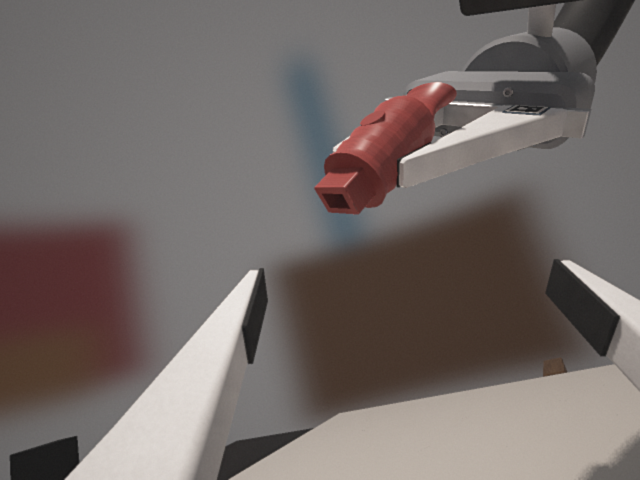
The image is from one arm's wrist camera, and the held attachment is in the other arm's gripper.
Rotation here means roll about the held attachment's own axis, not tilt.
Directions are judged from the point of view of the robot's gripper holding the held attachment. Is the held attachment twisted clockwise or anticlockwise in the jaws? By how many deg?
Clockwise, 14°

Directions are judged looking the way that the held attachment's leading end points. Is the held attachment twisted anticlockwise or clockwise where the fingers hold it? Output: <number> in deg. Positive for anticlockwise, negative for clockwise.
-14

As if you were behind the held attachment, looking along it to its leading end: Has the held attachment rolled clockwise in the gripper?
Yes
